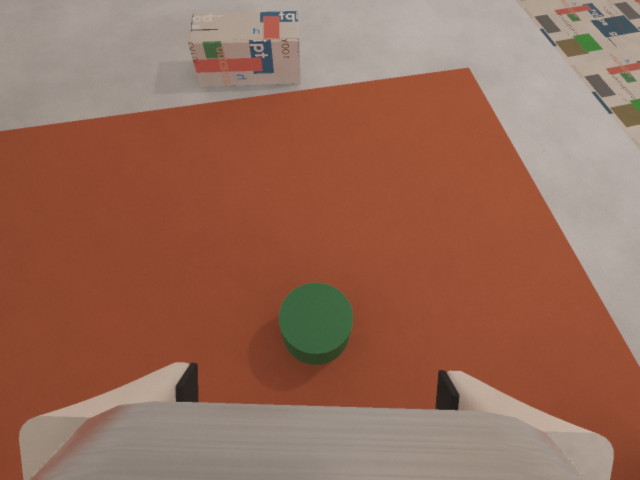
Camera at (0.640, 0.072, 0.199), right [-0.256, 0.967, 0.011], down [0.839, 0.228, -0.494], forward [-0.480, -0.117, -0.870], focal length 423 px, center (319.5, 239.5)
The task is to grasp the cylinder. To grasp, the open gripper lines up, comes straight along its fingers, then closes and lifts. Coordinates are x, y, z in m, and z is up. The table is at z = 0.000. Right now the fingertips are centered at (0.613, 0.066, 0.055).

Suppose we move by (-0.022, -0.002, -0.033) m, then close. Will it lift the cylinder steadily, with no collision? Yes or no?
No

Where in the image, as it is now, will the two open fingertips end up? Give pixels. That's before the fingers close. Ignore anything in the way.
(232, 345) and (418, 350)

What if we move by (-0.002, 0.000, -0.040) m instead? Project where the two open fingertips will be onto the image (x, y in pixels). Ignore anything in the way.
(223, 397) and (412, 403)

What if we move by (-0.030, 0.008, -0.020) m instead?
(258, 321) and (453, 327)
